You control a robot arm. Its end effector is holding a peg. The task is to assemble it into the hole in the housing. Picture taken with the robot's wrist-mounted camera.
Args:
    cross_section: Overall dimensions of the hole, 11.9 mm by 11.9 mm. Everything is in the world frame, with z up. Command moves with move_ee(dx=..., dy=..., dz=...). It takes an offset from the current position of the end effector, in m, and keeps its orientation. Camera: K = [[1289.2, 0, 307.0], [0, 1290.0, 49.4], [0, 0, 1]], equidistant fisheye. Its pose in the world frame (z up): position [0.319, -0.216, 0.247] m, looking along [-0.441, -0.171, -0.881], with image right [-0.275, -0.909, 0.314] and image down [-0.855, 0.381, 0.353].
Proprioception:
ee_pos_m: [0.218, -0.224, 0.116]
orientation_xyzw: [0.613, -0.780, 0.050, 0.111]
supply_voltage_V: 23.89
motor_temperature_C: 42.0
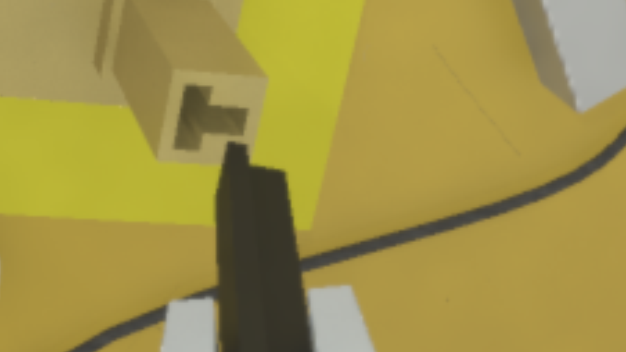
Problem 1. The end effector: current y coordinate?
-0.224 m
